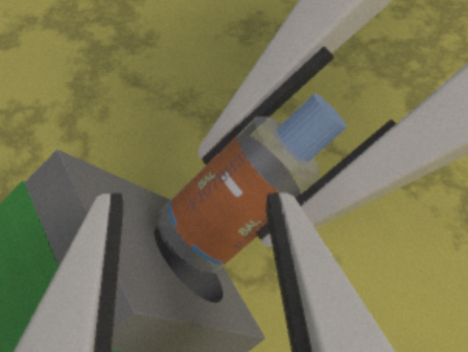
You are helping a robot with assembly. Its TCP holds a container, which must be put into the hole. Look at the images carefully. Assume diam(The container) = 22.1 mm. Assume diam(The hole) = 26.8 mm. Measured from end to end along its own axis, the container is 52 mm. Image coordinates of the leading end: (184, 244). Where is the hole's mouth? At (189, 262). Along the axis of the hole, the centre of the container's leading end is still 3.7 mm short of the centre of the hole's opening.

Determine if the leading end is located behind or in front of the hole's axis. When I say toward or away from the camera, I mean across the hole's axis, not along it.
in front

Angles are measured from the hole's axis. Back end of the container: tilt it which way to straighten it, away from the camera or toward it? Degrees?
Away from the camera, 6°

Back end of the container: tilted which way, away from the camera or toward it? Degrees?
Toward the camera, 6°

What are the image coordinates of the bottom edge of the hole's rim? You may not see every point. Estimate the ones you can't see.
(221, 300)

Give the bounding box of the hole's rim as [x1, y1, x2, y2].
[154, 225, 222, 302]

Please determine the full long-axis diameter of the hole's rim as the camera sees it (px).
98

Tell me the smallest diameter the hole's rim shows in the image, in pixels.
34

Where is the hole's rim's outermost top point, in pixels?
(157, 226)

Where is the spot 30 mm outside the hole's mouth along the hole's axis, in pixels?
(271, 192)

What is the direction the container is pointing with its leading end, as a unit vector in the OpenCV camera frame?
[-0.65, 0.63, 0.41]

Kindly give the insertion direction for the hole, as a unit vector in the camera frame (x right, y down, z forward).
[-0.70, 0.64, 0.32]

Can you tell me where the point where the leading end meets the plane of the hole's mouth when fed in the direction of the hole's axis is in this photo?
(174, 252)

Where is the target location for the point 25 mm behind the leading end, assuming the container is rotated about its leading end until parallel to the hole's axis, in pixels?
(253, 183)
